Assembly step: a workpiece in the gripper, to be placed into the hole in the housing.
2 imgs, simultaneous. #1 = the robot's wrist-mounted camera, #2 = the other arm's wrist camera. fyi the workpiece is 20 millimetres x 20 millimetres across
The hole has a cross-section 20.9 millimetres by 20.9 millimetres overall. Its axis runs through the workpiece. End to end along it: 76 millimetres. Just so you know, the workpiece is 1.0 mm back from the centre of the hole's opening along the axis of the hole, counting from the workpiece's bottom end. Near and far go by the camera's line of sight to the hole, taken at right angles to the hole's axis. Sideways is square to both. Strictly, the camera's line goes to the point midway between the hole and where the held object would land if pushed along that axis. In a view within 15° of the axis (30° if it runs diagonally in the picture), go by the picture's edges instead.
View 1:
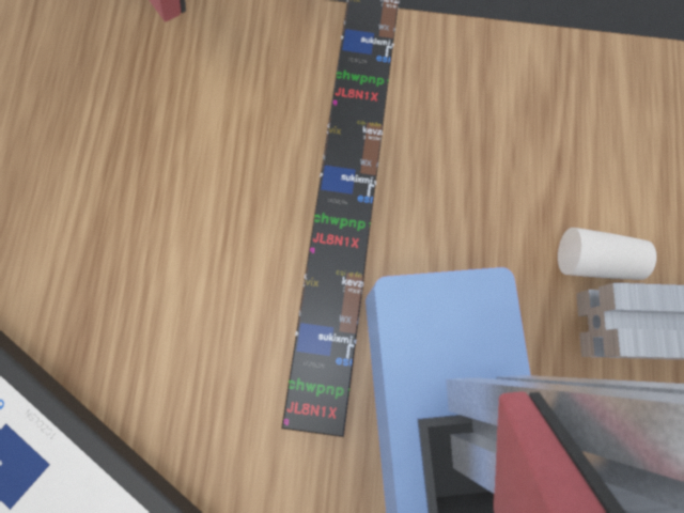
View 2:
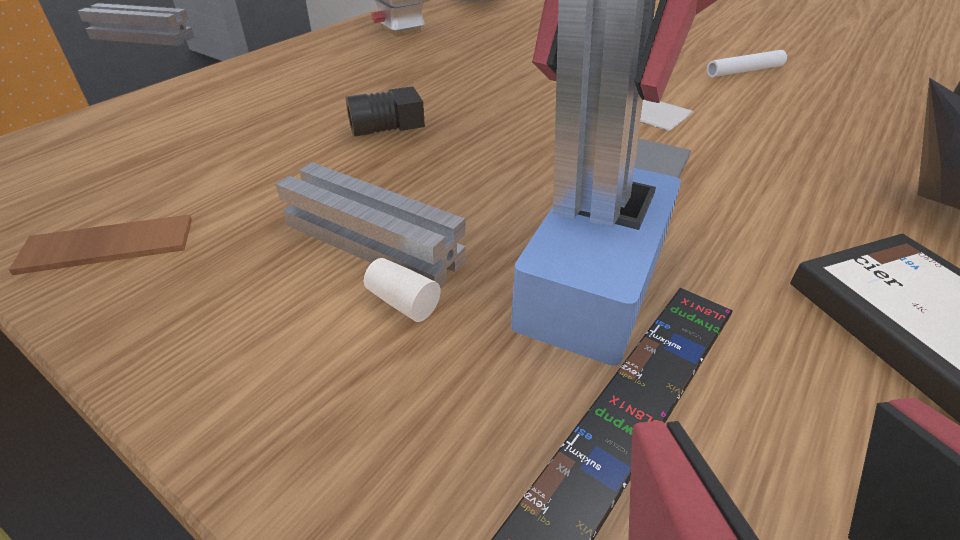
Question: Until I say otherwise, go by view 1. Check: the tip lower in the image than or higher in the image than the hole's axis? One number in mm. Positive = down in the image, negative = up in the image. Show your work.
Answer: Tip at (490, 420), hole at (476, 469)
Gap along the axis ≈ 1.0 mm
Pushed straight in, it lands at (488, 419)
Its miss has a component of 49.8 px up in the image
Scale that way ≈ 4.32 px/mm
Offset = 49.8 / 4.32 = 11.5 mm
Final answer: -11.5

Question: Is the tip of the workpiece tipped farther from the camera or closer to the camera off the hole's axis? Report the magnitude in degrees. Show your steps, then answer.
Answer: If it were straight, the workpiece would be seen about 20° from end-on
It's seen about 24° from end-on
Its back end leans 24 - 20 = 4° farther from the camera, so its tip points closer to the camera
Final answer: Closer, 4 deg

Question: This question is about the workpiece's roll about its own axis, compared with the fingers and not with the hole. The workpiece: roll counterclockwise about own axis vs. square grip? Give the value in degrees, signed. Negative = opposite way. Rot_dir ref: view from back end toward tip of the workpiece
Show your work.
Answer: Across its tip, its midline runs from (485, 377) to (494, 465)
Square in the fingers, that would run from (483, 377) to (496, 464)
So it's rolled about 3° clockwise
Final answer: -3

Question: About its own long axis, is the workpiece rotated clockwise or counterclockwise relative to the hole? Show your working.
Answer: Across its tip, its midline runs from (485, 377) to (494, 465)
Matched to the hole, that would run from (483, 377) to (496, 464)
So it's rolled about 3° clockwise
Final answer: Clockwise
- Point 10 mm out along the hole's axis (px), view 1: (491, 479)
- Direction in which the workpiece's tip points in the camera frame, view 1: [-0.12, 0.21, 0.97]
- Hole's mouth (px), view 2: (613, 195)
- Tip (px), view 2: (592, 205)
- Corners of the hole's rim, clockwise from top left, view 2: (592, 174), (650, 187), (636, 218), (574, 203)
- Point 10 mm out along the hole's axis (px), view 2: (618, 169)
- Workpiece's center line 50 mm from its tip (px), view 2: (604, 51)
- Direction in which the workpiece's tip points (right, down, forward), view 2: [0.07, 0.79, 0.61]
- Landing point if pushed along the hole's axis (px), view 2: (591, 207)

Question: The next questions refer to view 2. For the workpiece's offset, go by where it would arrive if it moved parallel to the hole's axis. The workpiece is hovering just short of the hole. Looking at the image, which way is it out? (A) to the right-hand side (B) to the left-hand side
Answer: B

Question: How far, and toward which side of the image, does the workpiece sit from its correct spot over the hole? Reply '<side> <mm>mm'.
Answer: left 6.3mm
